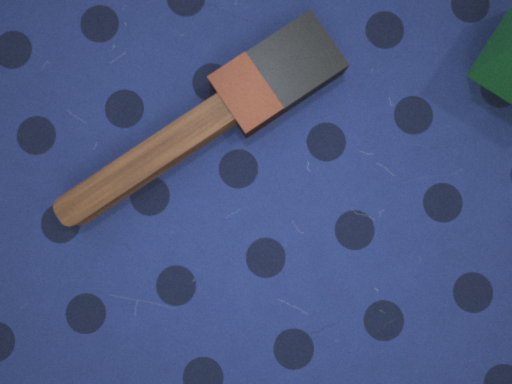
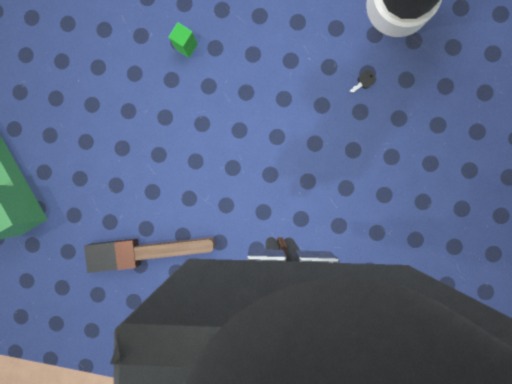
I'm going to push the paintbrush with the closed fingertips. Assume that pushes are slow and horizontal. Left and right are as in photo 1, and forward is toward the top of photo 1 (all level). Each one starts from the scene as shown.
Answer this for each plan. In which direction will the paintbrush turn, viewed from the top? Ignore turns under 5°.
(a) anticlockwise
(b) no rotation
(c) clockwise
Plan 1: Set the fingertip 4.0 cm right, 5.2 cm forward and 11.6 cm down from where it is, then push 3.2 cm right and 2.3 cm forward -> b
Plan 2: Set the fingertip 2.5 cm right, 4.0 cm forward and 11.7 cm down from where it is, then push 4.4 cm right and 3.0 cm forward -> b
